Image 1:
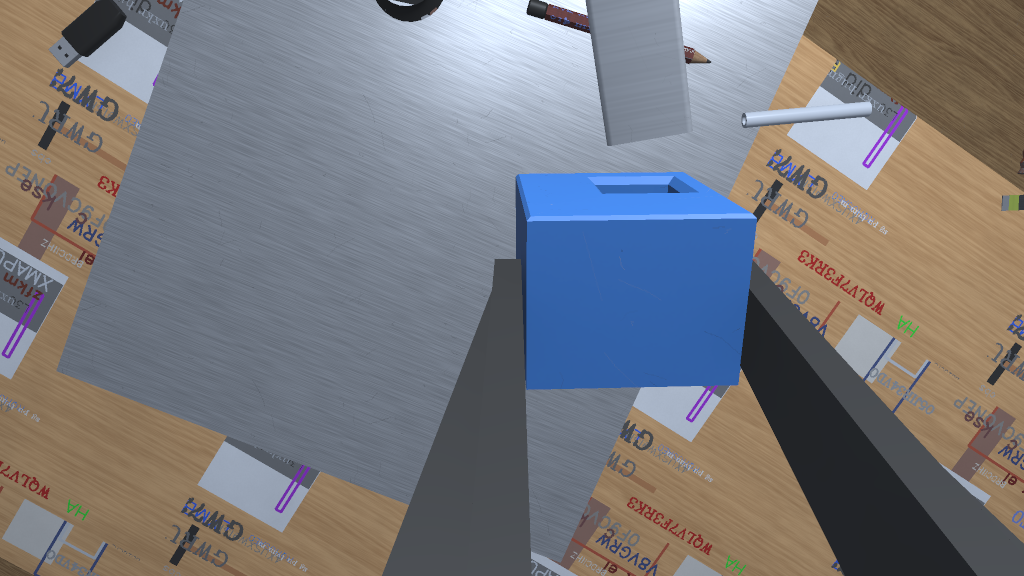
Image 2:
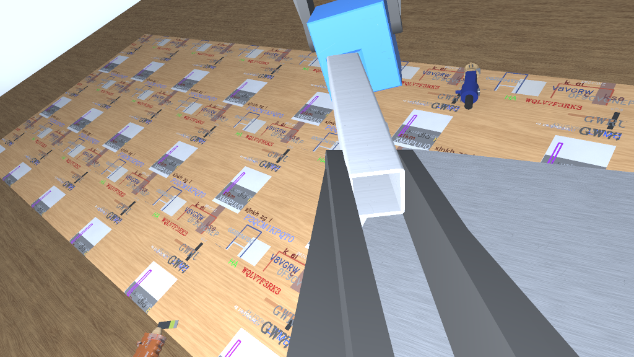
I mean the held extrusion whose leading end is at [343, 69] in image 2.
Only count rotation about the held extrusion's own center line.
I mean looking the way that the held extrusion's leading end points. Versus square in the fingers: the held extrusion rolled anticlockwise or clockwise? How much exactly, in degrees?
7° anticlockwise
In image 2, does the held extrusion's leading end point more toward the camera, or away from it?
Away
